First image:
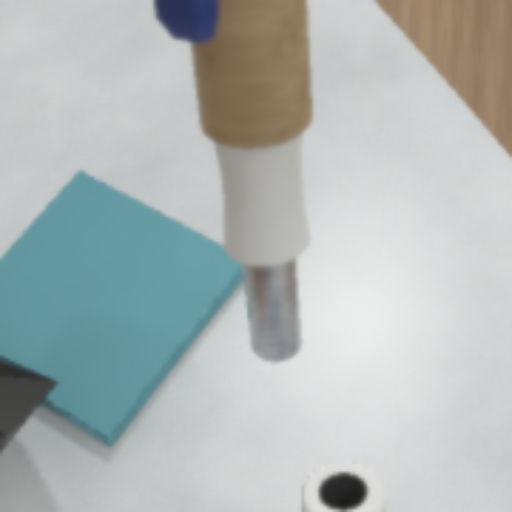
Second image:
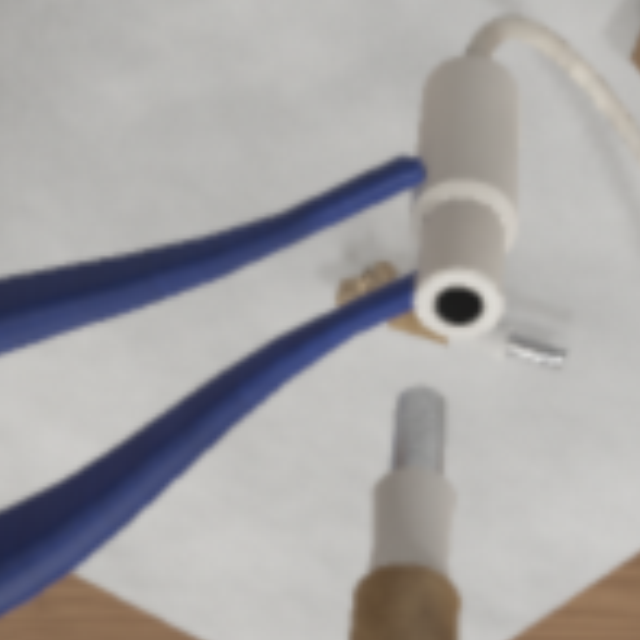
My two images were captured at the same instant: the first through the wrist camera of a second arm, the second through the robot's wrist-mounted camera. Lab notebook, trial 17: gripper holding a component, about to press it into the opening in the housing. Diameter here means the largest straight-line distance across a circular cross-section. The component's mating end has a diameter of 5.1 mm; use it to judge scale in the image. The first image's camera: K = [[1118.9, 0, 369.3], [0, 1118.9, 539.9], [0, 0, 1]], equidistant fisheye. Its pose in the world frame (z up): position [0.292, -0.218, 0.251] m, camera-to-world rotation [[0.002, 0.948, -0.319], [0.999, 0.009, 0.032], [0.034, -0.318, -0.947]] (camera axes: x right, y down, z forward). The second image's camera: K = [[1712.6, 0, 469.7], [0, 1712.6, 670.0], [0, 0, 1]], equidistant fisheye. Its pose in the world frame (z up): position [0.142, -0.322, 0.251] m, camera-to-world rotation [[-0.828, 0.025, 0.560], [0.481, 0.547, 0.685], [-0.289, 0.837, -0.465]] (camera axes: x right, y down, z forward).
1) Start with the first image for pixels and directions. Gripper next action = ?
Shift the component 5.9 mm right. Then slide it straight in.
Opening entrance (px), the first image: (343, 491)
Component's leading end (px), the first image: (277, 345)
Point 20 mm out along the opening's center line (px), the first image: (337, 364)
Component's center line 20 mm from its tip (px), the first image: (261, 178)
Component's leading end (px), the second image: (421, 404)
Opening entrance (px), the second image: (458, 306)
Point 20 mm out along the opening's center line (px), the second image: (451, 425)
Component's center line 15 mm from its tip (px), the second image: (413, 511)
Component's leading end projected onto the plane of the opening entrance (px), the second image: (432, 267)
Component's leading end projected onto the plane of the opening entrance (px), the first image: (291, 492)
